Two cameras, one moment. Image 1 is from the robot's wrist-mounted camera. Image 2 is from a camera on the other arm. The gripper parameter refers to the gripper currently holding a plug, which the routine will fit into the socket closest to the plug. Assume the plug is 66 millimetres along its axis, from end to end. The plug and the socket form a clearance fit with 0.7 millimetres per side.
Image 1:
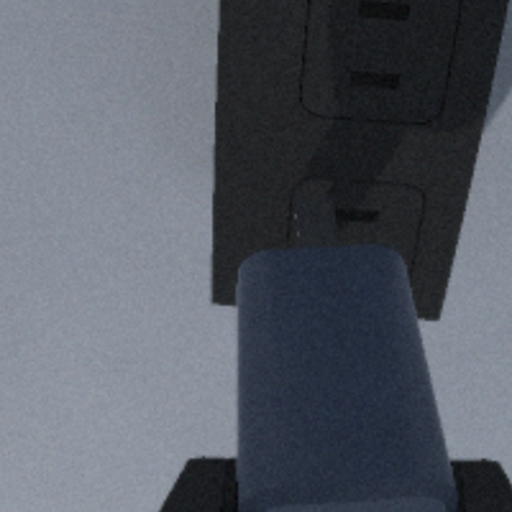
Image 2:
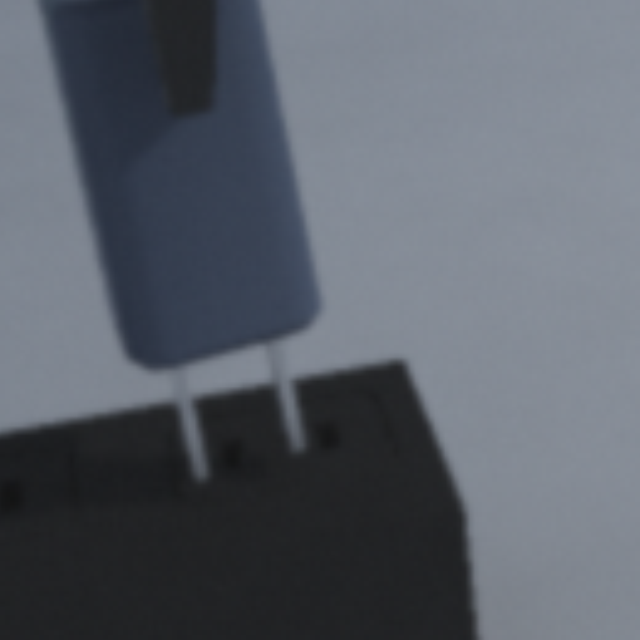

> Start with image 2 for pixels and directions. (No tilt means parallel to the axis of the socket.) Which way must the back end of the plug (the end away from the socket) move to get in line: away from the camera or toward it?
Toward it
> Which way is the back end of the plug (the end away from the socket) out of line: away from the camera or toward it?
Away from the camera
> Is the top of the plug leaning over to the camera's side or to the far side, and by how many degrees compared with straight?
To the far side, 5 degrees.
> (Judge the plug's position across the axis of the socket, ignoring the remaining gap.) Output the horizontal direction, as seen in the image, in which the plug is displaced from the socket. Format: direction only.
left
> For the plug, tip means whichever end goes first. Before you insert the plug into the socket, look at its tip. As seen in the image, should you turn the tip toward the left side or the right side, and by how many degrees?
The left side, 4 degrees
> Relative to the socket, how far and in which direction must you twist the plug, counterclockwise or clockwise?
Twist it 5° clockwise.
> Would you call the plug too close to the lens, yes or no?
Yes
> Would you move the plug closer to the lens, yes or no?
No
